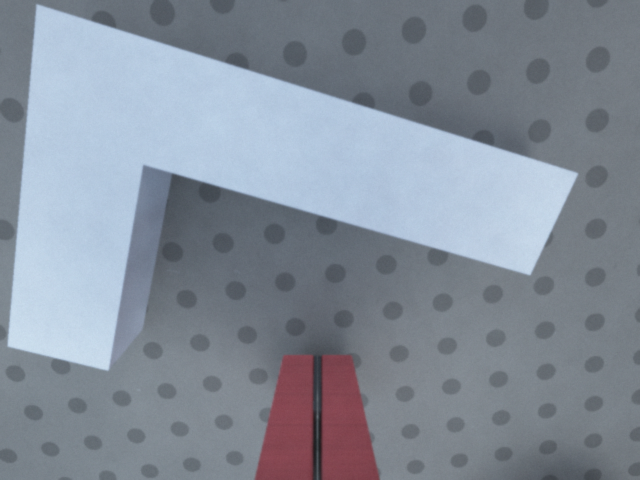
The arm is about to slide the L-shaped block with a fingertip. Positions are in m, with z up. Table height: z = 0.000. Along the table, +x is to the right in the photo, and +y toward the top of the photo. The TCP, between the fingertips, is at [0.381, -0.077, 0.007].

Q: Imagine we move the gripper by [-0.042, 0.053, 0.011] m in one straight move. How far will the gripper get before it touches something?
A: About 0.048 m

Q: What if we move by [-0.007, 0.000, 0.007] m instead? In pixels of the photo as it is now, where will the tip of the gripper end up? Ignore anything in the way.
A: [289, 406]

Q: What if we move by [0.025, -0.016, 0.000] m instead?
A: [409, 436]

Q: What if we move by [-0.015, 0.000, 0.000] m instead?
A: [262, 388]
